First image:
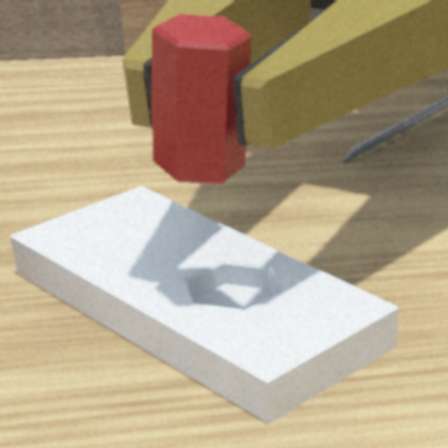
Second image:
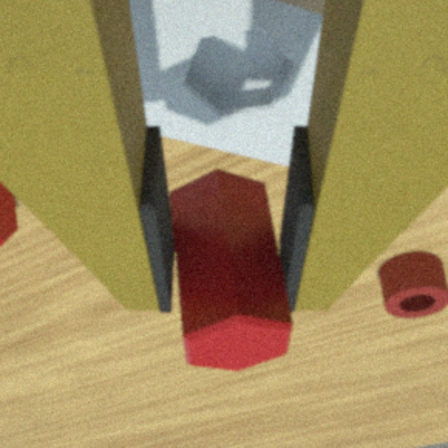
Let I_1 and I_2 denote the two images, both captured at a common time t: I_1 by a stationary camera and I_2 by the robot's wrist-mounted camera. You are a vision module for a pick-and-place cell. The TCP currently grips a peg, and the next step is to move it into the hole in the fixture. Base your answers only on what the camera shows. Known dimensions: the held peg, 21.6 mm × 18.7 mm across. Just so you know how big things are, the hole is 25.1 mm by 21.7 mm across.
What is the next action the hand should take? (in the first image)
Swing the peg's back end 5.4 deg left and 3.0 deg to the far side, pivoting on its tip. Roll it 20.0 deg clockwise, as seen from its back end. Move the peg 6.3 mm right. Then guide it straight in.
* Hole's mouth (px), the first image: (233, 283)
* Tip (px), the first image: (199, 166)
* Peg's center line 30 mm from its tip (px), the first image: (202, 41)
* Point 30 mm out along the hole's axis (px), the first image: (226, 174)
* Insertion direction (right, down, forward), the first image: [-0.02, 0.81, 0.58]
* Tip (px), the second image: (217, 200)
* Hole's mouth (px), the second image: (238, 75)
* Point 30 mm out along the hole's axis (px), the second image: (241, 177)
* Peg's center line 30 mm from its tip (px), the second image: (236, 334)
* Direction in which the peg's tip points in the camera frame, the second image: [-0.12, -0.83, 0.55]
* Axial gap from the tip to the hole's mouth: 32.6 mm
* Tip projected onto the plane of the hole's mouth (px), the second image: (216, 88)
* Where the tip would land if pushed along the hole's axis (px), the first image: (208, 287)
